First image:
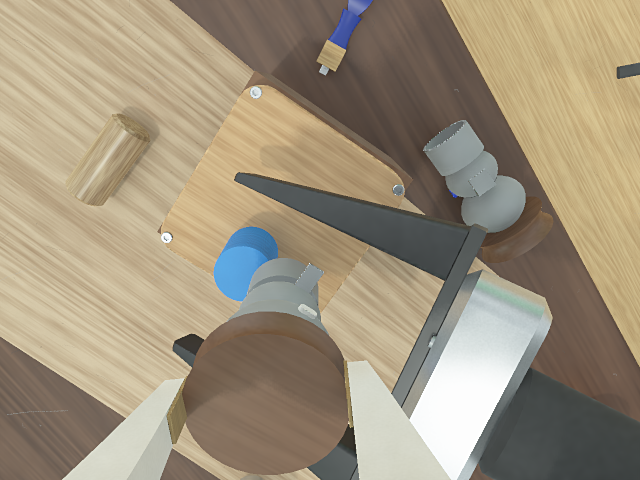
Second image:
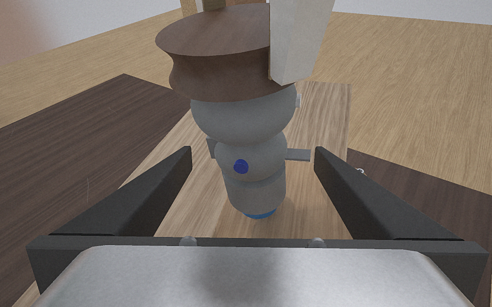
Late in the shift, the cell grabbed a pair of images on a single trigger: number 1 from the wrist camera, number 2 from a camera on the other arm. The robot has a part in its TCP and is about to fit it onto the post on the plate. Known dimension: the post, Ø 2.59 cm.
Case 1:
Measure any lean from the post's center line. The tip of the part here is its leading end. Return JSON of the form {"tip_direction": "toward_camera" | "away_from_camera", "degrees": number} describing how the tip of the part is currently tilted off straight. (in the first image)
{"tip_direction": "toward_camera", "degrees": 3}
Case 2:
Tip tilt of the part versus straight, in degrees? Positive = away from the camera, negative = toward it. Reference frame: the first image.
-3°
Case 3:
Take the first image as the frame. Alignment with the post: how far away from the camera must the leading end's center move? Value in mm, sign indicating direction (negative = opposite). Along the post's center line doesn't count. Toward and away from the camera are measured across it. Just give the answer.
-2
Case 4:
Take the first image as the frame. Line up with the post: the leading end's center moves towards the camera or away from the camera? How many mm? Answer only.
towards, 2 mm
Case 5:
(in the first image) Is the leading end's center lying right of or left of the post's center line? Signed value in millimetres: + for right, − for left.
19
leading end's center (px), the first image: [284, 289]
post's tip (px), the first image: [243, 274]
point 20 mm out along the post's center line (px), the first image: [236, 291]
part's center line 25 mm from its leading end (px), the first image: [280, 316]
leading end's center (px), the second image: [256, 190]
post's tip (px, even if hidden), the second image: [255, 166]
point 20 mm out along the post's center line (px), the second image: [254, 139]
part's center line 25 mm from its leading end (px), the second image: [251, 155]
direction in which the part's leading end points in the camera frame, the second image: [0.12, 0.74, 0.66]
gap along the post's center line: 1 mm
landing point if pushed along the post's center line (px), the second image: [256, 192]
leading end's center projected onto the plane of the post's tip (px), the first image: [284, 288]
